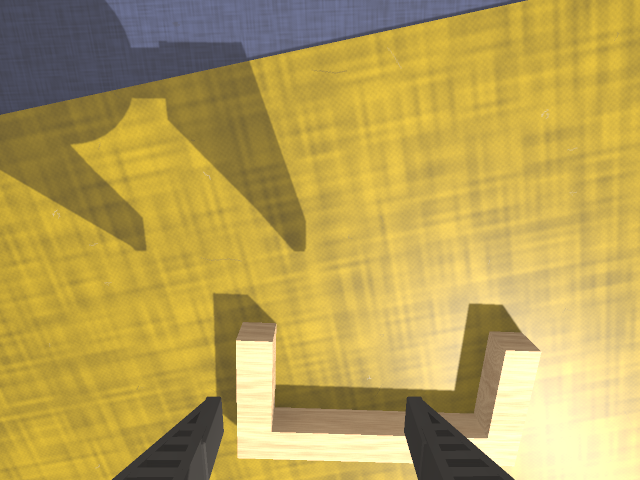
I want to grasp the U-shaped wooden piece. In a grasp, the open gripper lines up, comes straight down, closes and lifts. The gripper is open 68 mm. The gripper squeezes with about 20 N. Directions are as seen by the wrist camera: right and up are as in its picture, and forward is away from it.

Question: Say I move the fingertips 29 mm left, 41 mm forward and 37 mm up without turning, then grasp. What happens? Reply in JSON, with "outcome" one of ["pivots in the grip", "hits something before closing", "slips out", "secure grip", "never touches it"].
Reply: {"outcome": "never touches it"}
